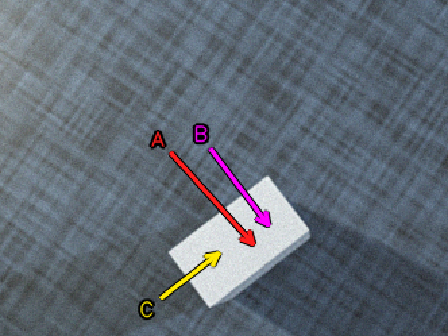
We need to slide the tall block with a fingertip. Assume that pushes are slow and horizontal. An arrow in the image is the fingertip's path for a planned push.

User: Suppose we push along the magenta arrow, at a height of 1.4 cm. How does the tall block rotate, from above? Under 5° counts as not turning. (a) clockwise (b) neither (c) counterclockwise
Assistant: a
